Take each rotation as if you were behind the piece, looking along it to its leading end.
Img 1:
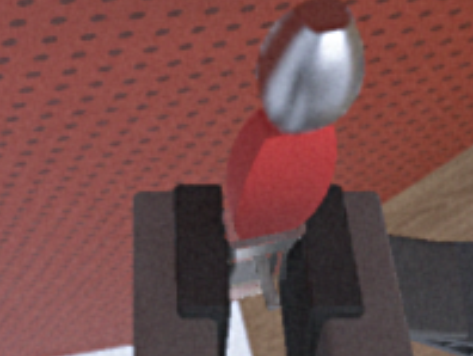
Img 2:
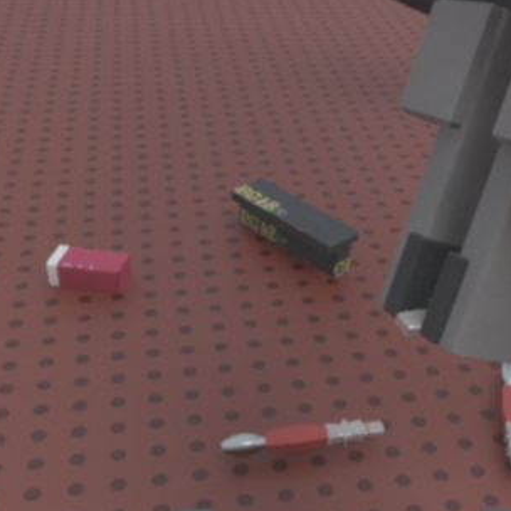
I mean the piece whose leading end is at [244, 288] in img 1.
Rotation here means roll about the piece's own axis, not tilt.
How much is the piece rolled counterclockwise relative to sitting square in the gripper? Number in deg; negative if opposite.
12
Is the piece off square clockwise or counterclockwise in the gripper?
Counterclockwise
